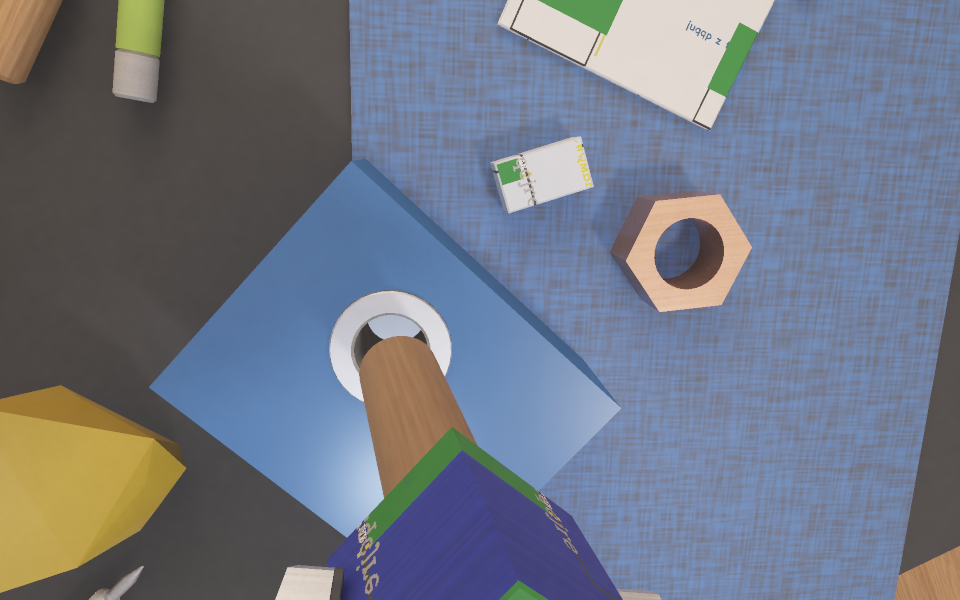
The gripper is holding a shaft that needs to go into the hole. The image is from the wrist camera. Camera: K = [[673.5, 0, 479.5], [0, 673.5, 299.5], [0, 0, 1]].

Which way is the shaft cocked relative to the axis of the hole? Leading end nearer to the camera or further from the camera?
nearer
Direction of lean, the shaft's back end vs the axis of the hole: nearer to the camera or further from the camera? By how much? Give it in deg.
further, 5°
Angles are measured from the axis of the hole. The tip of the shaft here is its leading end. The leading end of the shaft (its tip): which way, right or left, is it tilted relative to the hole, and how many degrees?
Left, 10°
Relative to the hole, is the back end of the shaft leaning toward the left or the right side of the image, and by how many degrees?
Toward the right side, 10 degrees
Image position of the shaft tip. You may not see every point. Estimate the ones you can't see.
x=398, y=372
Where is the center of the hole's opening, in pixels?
x=390, y=351
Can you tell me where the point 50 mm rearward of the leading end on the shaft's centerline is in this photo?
x=434, y=478
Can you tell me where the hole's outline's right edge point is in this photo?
x=427, y=355
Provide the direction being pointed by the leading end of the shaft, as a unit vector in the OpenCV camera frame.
[-0.25, -0.32, 0.91]
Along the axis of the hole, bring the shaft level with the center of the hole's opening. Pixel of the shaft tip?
x=400, y=353
